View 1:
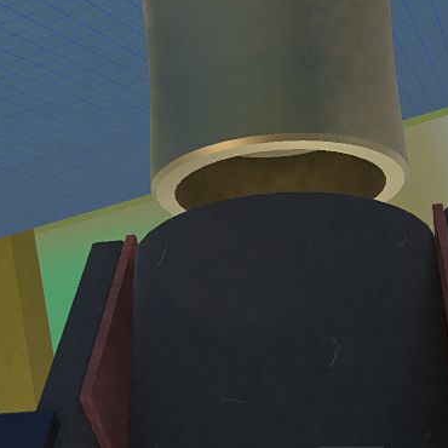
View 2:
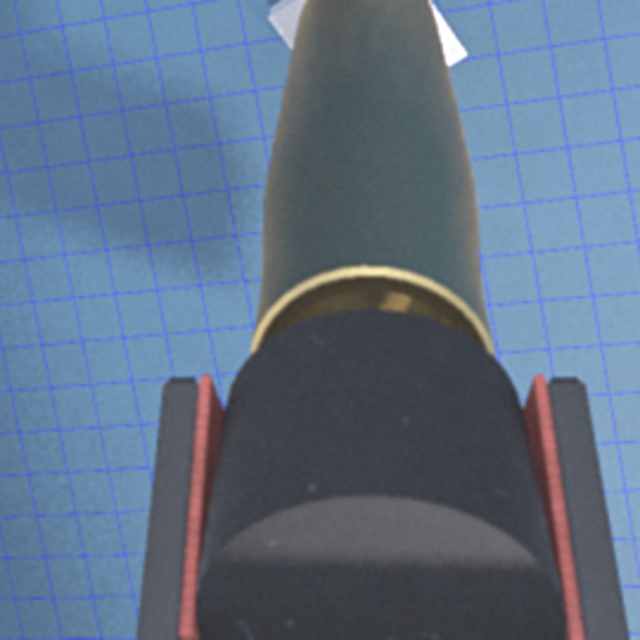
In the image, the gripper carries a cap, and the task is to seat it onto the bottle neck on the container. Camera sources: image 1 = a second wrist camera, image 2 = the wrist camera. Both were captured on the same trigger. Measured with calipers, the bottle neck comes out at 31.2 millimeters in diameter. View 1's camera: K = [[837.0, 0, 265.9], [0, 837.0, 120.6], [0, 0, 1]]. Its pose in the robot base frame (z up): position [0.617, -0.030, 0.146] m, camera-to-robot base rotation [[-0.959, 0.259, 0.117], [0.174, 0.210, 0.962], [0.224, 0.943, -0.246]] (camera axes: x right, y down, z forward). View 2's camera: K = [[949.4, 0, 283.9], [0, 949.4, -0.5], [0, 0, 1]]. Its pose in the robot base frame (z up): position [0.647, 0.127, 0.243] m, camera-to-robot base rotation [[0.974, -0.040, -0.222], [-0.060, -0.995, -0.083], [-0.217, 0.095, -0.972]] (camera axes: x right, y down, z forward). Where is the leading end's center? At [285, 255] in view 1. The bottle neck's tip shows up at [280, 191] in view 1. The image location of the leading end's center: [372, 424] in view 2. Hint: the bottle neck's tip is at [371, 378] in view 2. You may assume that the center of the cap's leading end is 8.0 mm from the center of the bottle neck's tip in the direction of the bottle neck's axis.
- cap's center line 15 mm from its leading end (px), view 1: [292, 386]
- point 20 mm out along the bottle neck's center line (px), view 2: [373, 506]
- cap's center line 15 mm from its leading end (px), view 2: [375, 541]
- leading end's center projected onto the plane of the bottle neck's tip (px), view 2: [372, 378]
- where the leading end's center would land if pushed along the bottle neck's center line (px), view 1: [280, 191]
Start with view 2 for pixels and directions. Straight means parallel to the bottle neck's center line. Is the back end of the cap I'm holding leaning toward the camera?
No.
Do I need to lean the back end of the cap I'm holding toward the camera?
Yes.
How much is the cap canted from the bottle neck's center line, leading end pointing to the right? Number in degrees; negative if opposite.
0
